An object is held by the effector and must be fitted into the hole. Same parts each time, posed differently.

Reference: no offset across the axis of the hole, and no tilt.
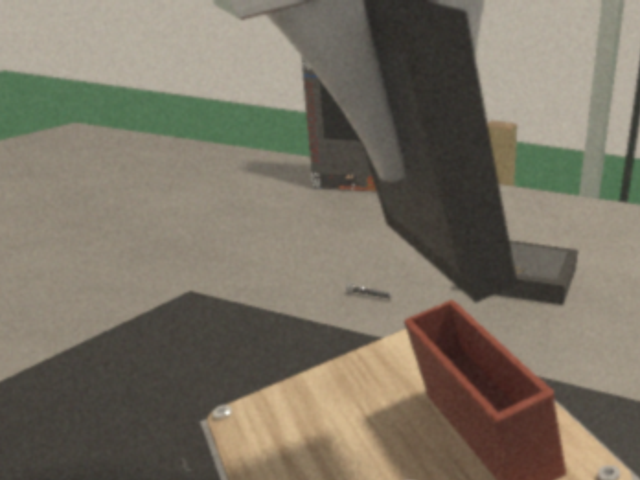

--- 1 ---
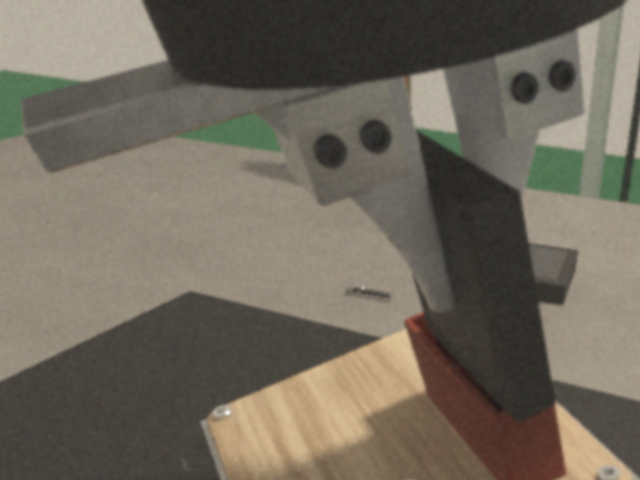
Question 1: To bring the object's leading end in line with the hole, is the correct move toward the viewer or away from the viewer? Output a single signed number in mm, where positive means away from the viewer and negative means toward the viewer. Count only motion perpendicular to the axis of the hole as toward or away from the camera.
7
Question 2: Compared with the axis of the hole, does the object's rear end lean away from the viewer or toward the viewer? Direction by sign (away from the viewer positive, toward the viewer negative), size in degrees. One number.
0.0
